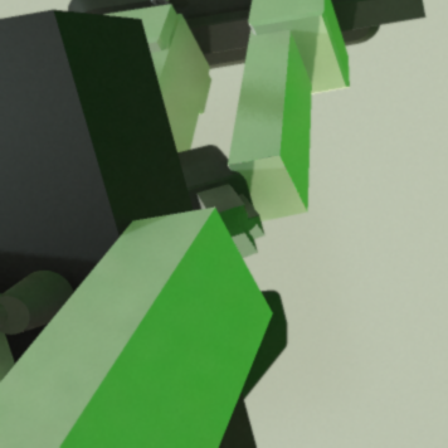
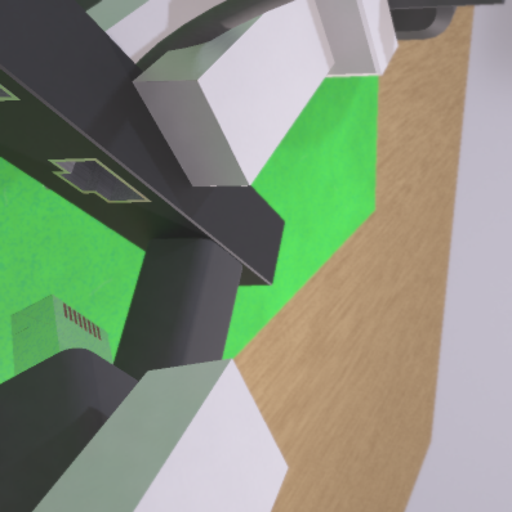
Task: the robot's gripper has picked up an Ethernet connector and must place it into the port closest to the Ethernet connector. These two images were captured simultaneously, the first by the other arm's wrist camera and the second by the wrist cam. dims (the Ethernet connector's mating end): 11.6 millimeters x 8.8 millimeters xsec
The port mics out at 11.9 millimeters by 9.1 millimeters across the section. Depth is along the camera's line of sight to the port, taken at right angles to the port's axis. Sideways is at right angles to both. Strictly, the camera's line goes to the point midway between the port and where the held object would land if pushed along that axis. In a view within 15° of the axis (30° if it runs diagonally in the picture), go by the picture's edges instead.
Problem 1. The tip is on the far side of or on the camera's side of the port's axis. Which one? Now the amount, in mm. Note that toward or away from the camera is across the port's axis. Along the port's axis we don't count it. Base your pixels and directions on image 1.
camera's side, 2.2 mm

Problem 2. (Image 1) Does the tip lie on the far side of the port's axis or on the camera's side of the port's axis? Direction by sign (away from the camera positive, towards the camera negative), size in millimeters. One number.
-2.2

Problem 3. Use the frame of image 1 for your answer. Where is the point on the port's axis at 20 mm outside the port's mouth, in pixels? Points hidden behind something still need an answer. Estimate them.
(198, 219)

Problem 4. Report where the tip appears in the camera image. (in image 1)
(235, 234)

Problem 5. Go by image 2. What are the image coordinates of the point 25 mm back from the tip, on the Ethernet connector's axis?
(77, 438)

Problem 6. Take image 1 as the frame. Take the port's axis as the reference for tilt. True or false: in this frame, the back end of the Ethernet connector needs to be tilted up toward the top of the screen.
False

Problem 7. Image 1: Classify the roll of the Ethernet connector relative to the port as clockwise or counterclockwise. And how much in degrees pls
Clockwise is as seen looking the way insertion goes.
counterclockwise, 1°

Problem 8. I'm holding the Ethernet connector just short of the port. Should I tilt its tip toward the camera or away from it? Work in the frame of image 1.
Away from the camera.

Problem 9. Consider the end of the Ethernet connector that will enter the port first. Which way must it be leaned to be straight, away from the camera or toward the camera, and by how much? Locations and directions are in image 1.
Away from the camera, 30°

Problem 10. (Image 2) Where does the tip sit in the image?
(61, 323)

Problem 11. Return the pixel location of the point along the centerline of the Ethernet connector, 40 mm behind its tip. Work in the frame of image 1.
(199, 179)

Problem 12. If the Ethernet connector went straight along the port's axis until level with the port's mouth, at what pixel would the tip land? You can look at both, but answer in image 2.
(102, 198)

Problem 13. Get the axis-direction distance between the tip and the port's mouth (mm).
24.1 mm

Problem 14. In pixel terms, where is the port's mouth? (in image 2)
(102, 181)

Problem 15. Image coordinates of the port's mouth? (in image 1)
(132, 252)

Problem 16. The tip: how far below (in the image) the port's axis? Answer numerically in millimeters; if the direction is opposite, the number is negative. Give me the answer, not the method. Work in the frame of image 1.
6.3

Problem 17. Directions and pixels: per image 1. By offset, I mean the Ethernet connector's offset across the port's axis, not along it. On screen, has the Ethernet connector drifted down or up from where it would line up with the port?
Down

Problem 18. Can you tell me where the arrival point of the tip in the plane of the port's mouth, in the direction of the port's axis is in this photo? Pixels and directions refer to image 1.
(166, 278)

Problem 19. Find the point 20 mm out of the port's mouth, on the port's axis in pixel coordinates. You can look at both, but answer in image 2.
(66, 287)
